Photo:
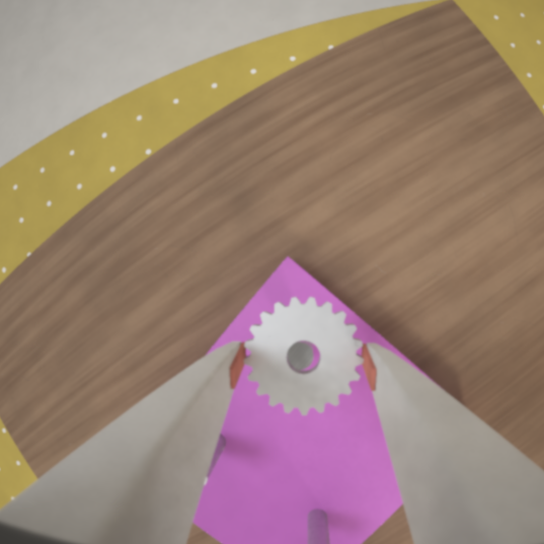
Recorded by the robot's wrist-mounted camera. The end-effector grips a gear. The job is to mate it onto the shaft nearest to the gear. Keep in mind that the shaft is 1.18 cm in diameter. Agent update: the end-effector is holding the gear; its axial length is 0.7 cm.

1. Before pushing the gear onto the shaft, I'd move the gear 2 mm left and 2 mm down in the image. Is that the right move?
Yes. It's already straight, so go ahead.
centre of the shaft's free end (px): (299, 356)
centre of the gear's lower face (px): (303, 354)
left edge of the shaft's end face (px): (285, 356)
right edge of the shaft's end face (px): (313, 356)
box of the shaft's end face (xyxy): [285, 342, 313, 370]
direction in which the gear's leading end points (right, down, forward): [-0.03, -0.03, 1.00]
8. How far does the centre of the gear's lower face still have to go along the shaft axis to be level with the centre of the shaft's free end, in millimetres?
Can't tell exactly when looking along the axis: about 1 to 19 mm. A look from the side would settle it.
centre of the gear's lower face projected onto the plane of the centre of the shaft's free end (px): (303, 350)
